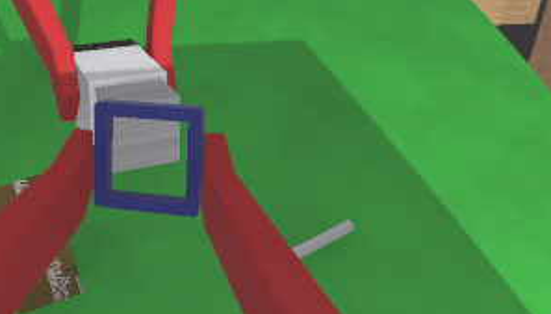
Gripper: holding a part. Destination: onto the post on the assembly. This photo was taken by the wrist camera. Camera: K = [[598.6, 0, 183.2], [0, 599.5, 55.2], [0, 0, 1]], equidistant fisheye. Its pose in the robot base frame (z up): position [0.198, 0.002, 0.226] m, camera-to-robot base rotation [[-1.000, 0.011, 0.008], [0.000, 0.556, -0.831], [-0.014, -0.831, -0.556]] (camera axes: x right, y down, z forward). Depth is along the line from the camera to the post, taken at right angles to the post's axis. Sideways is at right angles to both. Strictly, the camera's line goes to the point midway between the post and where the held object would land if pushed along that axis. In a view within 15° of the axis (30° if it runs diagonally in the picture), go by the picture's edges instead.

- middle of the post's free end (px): (145, 135)
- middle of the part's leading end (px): (151, 155)
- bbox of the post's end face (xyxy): [109, 96, 179, 172]
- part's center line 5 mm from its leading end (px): (146, 159)
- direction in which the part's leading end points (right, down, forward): [0.21, -0.08, 0.97]
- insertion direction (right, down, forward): [-0.38, -0.30, 0.88]
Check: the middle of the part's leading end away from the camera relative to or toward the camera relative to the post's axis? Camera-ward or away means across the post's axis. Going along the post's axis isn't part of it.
toward
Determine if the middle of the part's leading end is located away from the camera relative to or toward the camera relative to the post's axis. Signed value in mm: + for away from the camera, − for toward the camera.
-3.0
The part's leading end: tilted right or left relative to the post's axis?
right
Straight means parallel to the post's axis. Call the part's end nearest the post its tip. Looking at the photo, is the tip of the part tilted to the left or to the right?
To the right.
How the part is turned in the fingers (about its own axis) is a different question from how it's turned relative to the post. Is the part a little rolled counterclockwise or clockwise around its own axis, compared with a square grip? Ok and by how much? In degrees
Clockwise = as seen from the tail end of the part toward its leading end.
0°
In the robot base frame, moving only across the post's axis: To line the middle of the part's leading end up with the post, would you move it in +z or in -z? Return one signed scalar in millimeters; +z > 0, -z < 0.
-1.6
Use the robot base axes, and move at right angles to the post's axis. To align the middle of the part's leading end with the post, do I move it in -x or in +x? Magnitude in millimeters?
-x, 3.3 mm
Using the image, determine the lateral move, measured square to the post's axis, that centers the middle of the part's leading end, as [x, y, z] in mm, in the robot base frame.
[-3.3, -1.0, -1.6]
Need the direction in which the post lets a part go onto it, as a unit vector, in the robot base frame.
[0.38, -0.90, -0.23]
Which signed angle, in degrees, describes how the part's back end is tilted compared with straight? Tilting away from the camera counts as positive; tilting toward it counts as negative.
-31°
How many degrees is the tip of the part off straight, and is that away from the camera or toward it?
31°, away from the camera
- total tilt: 37°
